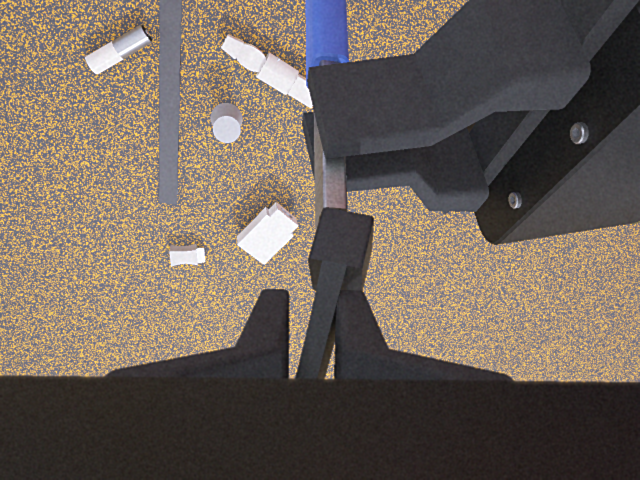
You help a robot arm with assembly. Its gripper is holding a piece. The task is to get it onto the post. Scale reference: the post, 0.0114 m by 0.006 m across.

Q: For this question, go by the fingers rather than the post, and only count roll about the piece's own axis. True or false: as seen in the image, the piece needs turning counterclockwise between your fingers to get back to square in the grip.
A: False

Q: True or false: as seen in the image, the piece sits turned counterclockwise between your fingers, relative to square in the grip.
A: True

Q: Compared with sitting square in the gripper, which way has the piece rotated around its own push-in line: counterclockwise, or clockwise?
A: It has rotated counterclockwise, by 4 degrees.

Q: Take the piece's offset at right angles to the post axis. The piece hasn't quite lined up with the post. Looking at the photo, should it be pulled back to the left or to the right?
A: It should be pulled back to the left.

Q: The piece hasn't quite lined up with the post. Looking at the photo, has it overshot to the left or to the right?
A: It has overshot to the right.

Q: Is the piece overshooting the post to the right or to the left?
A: right

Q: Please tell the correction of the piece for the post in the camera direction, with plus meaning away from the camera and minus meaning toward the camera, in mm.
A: -1 mm

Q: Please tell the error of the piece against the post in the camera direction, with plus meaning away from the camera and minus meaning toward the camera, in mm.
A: +1 mm

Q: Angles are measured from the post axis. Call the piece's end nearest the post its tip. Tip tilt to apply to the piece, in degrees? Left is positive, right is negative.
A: +15°

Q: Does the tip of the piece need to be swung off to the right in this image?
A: No.

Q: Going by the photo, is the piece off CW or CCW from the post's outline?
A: It's off 14° CCW.

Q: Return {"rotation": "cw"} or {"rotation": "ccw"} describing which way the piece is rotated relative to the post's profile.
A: {"rotation": "ccw"}

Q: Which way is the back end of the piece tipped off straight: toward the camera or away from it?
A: The back end is tipped toward the camera.
